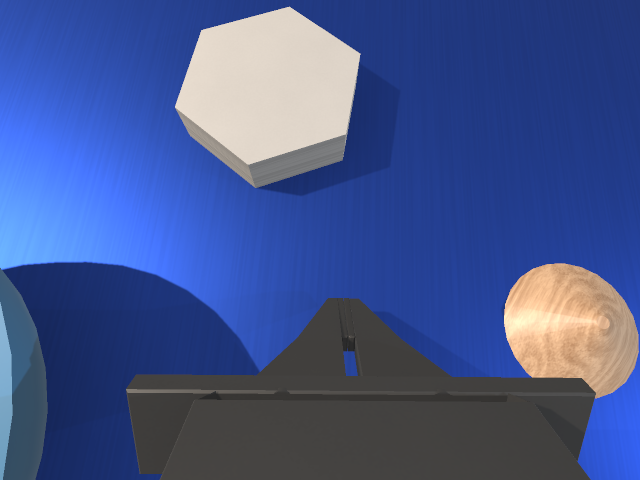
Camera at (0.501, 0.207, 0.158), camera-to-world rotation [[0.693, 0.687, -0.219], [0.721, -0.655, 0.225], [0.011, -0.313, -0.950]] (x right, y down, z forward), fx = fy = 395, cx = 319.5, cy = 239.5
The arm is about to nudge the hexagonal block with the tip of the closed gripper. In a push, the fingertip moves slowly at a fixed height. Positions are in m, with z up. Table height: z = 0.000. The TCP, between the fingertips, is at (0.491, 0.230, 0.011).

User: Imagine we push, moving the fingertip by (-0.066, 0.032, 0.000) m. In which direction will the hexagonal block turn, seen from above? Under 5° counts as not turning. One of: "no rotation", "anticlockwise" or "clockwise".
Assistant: no rotation

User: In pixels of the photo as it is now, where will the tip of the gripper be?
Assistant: (287, 140)

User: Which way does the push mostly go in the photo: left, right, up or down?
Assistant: up

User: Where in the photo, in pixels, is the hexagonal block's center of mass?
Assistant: (272, 95)

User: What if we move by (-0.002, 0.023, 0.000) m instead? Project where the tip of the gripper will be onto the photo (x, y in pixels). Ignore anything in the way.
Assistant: (381, 258)
